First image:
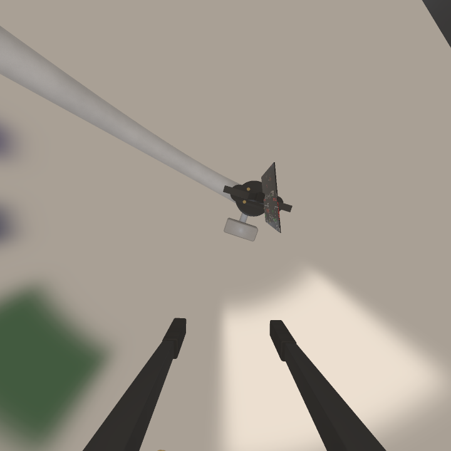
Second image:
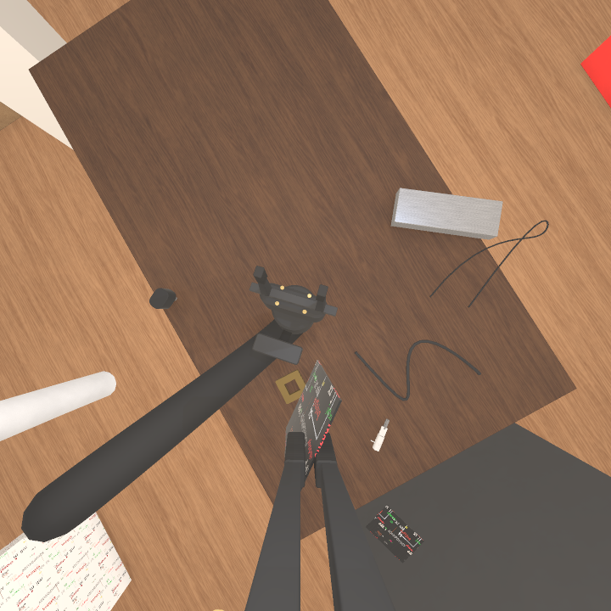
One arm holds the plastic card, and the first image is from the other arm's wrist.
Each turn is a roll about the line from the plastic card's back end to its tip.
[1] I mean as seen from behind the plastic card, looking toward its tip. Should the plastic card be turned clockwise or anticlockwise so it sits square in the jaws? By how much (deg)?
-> anticlockwise, 24°
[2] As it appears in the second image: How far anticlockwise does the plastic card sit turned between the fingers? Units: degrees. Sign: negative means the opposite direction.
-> -24
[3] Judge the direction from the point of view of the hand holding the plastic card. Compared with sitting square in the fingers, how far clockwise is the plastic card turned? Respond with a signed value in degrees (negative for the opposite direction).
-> 24
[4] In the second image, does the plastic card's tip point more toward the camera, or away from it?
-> away
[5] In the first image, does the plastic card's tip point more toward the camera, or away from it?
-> toward
